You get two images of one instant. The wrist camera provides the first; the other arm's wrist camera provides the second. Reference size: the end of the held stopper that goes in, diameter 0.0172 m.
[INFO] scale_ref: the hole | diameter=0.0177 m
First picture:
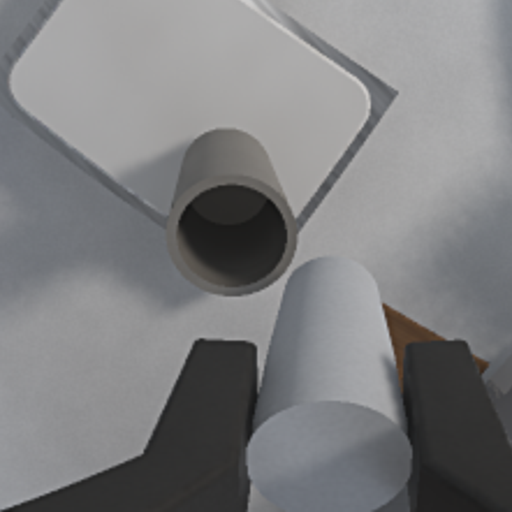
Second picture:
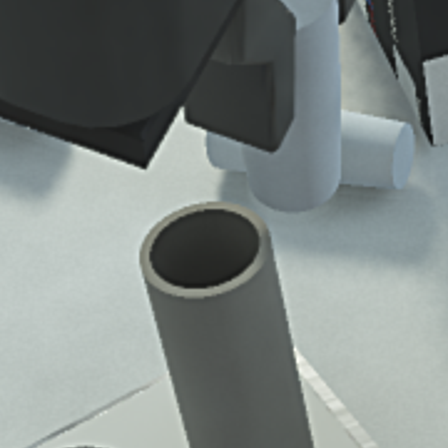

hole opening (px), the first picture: [231, 236]
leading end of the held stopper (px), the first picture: [331, 296]
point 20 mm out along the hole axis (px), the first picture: [235, 272]
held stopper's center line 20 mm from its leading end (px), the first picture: [330, 359]
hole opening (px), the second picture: [204, 248]
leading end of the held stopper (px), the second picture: [294, 174]
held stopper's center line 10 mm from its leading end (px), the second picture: [289, 135]
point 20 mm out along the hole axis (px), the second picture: [182, 153]
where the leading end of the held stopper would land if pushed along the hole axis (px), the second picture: [298, 194]
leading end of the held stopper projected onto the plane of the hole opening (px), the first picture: [327, 288]
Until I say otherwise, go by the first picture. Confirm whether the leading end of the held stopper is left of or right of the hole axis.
right
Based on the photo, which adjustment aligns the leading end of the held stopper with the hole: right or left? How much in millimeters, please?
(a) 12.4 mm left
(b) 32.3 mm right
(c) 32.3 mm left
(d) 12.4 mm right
a
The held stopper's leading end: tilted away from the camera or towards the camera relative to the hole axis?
towards
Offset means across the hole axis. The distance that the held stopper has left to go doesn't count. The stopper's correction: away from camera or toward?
Toward the camera.
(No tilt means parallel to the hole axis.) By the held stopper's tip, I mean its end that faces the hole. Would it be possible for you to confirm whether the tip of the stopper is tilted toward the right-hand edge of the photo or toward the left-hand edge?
It is tilted toward the right-hand edge.
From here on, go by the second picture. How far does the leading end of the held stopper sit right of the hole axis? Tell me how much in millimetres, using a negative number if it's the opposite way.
16.3
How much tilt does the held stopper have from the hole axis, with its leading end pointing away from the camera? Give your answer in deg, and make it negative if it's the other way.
11
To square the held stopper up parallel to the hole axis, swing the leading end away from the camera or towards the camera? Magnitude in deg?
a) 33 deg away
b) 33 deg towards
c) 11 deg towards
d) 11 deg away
c
